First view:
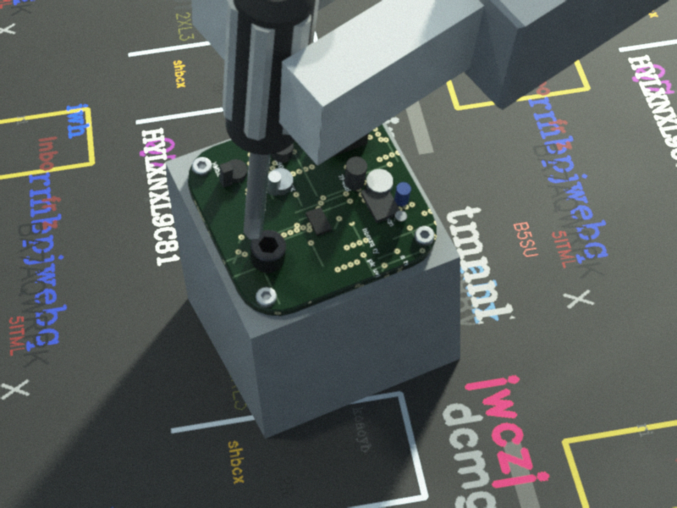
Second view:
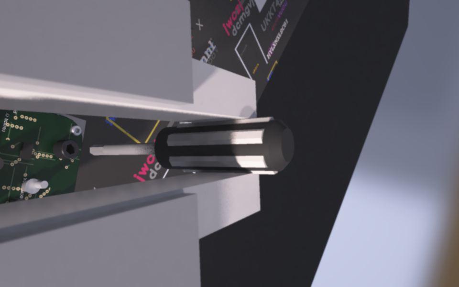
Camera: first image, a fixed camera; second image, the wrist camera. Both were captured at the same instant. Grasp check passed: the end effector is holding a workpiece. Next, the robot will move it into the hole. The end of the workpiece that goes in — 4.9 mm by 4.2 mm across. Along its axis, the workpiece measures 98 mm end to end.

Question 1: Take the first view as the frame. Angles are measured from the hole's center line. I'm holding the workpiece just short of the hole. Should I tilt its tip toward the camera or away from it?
Away from the camera.
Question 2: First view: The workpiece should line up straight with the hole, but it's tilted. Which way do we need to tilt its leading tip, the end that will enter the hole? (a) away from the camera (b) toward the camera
a
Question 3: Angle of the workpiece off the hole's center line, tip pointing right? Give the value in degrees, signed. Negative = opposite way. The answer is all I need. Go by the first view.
-1.3
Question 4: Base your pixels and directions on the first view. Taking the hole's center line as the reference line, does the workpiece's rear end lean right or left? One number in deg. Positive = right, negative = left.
1.3
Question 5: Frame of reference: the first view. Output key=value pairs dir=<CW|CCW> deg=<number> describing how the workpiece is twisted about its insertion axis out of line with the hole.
dir=CCW deg=13.0
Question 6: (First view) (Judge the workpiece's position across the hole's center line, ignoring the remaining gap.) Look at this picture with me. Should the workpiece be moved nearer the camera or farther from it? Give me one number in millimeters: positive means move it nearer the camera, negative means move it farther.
-2 mm
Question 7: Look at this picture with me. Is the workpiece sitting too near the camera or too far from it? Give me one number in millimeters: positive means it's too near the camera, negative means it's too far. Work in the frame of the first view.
+2 mm
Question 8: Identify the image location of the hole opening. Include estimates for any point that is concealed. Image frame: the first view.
(268, 244)
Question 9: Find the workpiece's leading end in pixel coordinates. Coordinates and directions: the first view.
(253, 232)
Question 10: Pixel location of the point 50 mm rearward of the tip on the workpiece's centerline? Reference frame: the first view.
(263, 118)
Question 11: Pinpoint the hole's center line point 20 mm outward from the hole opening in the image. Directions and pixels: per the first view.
(270, 206)
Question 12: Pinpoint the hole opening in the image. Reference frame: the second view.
(71, 148)
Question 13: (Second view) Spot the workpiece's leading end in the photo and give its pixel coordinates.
(93, 149)
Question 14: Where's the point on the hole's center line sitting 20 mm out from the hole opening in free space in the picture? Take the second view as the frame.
(99, 147)
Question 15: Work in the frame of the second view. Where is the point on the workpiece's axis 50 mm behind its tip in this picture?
(173, 147)
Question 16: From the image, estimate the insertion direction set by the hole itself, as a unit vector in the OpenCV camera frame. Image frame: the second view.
[-0.87, 0.04, 0.49]
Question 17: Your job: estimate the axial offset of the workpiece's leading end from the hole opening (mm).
10 mm
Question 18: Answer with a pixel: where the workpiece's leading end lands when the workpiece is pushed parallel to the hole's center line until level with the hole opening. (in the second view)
(79, 150)
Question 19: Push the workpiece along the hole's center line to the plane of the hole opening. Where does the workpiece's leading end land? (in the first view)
(252, 251)
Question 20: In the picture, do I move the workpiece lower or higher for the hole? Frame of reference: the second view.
Move it higher in the picture.
